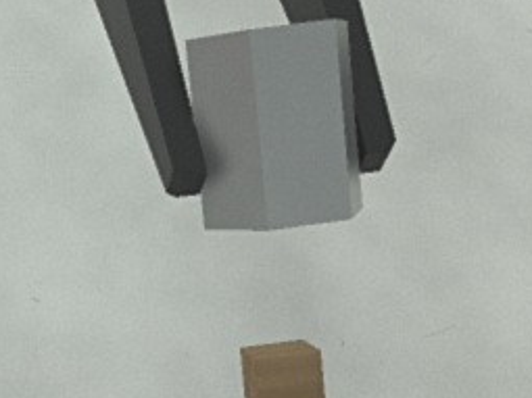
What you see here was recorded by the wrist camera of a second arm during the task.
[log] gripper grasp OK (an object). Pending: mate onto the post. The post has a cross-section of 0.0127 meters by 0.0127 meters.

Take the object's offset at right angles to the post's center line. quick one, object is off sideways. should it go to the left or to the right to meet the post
to the left
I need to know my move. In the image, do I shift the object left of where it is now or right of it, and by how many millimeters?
Left of it, 3.1 mm
